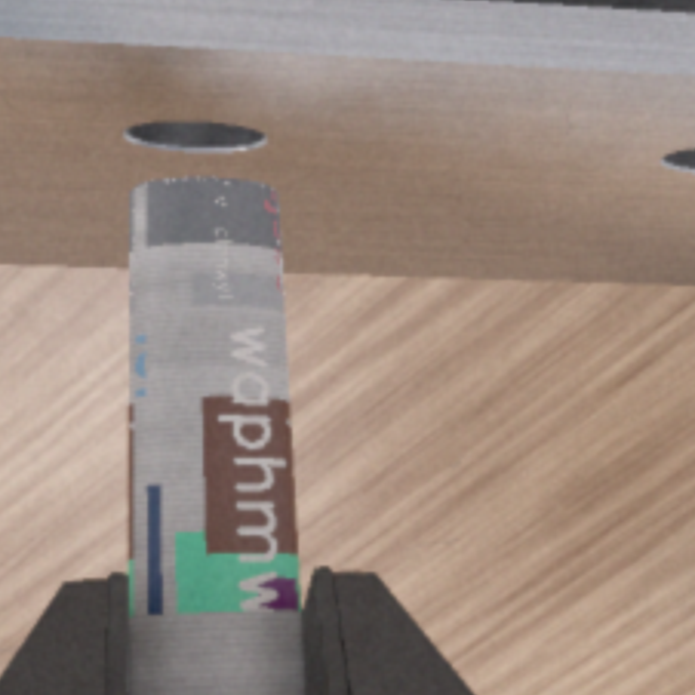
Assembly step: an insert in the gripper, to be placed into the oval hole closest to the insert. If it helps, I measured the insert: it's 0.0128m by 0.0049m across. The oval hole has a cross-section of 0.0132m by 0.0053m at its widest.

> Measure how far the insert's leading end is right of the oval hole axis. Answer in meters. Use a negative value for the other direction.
0.001
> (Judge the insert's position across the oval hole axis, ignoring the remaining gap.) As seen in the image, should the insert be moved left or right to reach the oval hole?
Left
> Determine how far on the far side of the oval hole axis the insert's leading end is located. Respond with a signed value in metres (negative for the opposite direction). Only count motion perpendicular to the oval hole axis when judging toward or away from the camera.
-0.006
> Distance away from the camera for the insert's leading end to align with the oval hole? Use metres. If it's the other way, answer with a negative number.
0.006
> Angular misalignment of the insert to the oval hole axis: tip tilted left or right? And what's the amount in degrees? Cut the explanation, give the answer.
1.4° left
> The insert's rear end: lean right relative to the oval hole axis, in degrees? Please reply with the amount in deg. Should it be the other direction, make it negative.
1.4
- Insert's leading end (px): (204, 186)
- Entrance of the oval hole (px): (195, 137)
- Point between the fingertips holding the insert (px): (216, 601)
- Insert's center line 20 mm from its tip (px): (210, 413)
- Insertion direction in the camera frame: [-0.02, -0.92, 0.39]
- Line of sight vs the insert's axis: 63.2°
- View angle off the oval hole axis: 60.6°
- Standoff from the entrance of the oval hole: 0.008 m
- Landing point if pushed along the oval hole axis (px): (204, 101)
